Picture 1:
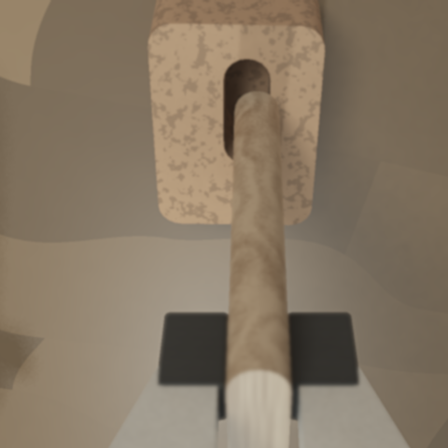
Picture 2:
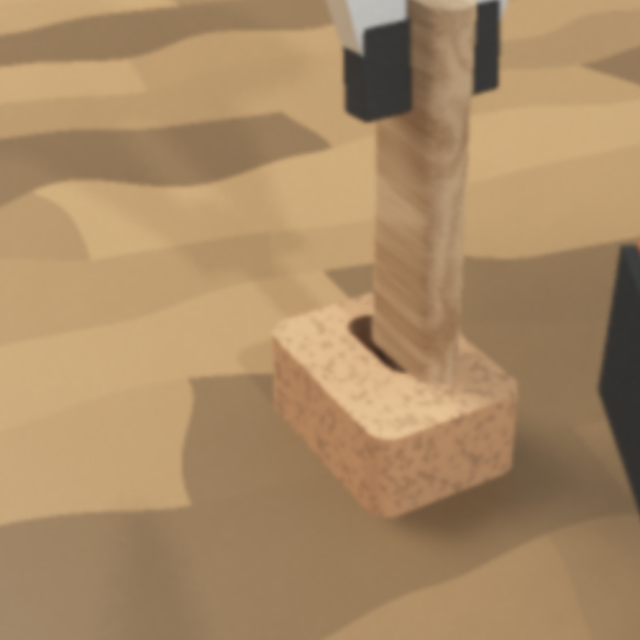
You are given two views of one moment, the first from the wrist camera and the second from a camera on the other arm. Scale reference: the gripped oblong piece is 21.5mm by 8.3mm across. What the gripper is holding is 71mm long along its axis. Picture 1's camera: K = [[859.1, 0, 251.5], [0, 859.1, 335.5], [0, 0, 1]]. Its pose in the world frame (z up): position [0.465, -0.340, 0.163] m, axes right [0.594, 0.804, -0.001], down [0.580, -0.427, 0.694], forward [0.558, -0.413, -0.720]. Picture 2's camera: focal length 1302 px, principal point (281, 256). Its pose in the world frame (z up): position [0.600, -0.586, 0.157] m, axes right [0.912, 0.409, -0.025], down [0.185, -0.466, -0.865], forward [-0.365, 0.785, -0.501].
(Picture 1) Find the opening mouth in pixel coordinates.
(246, 113)
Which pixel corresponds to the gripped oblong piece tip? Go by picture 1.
(256, 142)
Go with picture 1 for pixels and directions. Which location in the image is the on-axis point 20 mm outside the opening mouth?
(245, 172)
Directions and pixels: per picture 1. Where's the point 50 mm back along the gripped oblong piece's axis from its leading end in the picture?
(257, 318)
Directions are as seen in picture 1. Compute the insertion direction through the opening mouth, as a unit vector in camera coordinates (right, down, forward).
[0.00, -0.69, 0.72]
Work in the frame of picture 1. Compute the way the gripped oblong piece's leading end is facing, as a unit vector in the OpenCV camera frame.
[0.00, -0.69, 0.72]
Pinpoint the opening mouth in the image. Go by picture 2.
(387, 343)
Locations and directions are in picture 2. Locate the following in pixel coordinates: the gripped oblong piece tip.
(413, 355)
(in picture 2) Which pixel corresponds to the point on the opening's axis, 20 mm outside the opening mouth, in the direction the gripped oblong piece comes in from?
(388, 252)
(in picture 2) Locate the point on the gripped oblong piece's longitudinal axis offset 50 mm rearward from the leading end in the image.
(421, 110)
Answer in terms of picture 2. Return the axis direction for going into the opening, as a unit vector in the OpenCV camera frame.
[0.02, 0.87, 0.50]
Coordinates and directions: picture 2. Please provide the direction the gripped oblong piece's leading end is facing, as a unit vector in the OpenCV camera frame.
[0.02, 0.87, 0.50]
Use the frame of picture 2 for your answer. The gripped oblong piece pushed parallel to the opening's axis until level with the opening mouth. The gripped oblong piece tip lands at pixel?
(413, 355)
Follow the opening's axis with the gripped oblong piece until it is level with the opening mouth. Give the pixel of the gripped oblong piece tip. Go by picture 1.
(256, 141)
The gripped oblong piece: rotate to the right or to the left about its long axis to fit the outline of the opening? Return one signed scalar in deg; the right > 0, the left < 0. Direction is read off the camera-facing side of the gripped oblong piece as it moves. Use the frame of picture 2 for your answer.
-1
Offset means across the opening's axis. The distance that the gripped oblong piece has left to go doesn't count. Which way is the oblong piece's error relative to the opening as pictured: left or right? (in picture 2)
Right
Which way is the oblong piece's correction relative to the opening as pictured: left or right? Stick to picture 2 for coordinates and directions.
Left
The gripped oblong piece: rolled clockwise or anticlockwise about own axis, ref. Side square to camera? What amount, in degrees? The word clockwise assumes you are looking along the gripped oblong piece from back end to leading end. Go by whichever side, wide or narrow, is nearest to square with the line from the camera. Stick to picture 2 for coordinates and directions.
Anticlockwise, 35°
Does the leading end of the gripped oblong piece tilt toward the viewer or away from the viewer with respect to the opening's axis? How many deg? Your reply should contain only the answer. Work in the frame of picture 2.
0°
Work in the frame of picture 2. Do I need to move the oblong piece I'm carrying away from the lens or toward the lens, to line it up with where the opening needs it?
I need to move it away from the lens.
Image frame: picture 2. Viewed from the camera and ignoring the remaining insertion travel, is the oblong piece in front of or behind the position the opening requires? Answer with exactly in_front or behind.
in_front
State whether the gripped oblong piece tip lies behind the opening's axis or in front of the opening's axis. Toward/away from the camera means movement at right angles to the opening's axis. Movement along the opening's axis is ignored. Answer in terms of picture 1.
Behind
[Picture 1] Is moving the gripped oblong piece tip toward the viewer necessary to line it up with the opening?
Yes
